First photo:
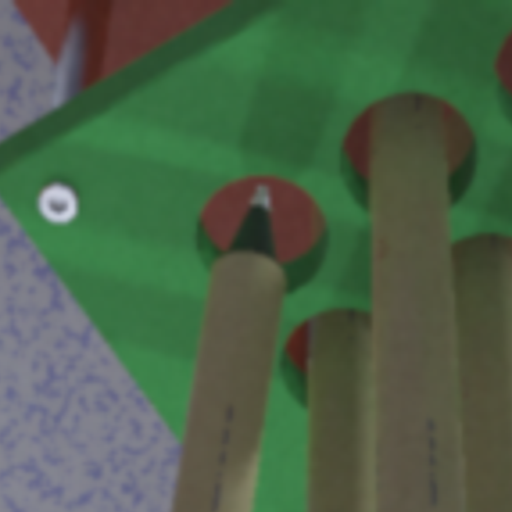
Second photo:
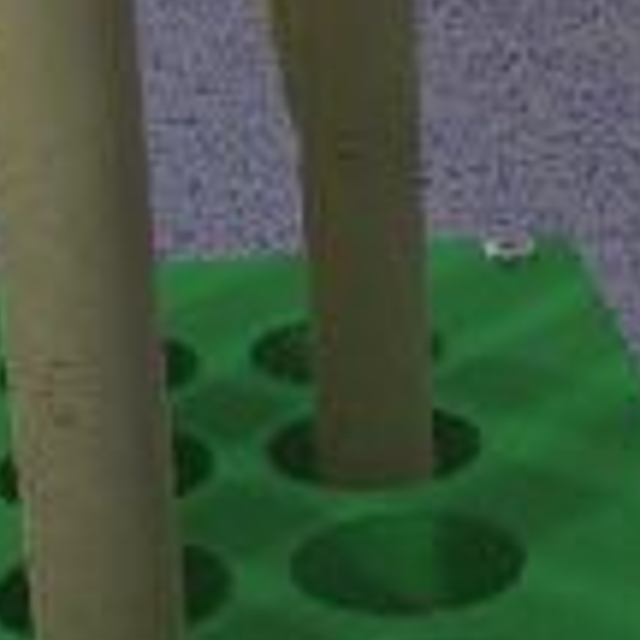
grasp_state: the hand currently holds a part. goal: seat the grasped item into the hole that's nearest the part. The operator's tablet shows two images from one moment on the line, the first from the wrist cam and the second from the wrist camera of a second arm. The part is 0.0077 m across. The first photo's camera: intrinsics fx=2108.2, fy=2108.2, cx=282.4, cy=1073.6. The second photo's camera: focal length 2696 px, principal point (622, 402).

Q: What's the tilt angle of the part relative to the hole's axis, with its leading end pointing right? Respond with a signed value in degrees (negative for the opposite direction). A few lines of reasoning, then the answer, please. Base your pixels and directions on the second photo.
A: Leading end at (419, 355)
10 mm back along its center line: (378, 218)
If it were straight, that would be at (414, 220)
The difference has a component of 35.5 px left
At about 14.53 px/mm, that's 35.5 / 14.53 = 2.4 mm
Its back end leans asin(2.4 / 10) = 14° that way, so its leading end points right
=> 14
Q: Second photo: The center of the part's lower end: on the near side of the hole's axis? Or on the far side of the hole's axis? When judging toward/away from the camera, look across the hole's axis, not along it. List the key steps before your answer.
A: The second photo: leading end at (419, 355), hole at (347, 349)
The first photo: leading end at (262, 189), hole at (262, 238)
Let g be the gap along the axis, d the offset away from the second photo's camera, and s the offset to the right in the second photo
s ≈ 5.1 mm
In the second photo it looks -0.7 mm out along the axis: 0.93 g + 0.37 d - 0.01 s = -0.7
In the first photo it looks -0.2 mm across the axis (right is positive): -0.88 d - 0.47 s = -0.2
Solving: g = 0.3 mm, d = -2.5 mm
=> near side
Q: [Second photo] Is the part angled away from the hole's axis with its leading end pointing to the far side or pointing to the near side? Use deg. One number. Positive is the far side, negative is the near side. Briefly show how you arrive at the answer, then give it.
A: If it were straight, the part would be seen about 68° from end-on
It's seen about 82° from end-on
Its back end leans 82 - 68 = 14° to the far side, so its leading end points to the near side
=> -14
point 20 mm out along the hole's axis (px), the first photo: (257, 348)
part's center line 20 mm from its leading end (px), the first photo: (236, 349)
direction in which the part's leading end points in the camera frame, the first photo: [0.12, -0.94, 0.33]
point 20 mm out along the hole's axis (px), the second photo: (332, 75)
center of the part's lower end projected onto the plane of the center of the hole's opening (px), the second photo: (420, 358)
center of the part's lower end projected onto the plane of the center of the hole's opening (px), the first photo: (262, 187)
